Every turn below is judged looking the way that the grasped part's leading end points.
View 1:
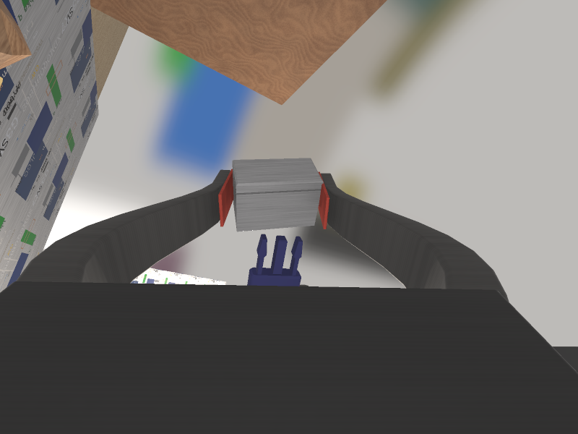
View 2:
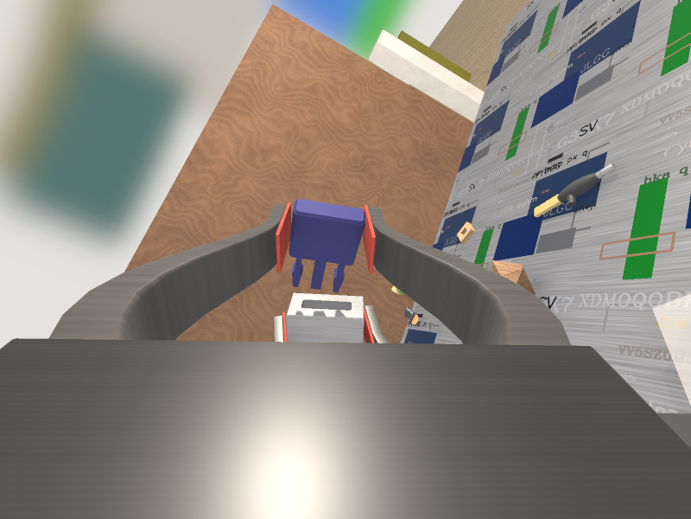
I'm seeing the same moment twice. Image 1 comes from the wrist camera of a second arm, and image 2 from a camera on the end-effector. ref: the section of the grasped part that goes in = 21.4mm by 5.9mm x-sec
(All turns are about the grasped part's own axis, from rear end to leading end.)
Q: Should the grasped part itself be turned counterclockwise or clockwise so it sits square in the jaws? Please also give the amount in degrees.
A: 2° counterclockwise
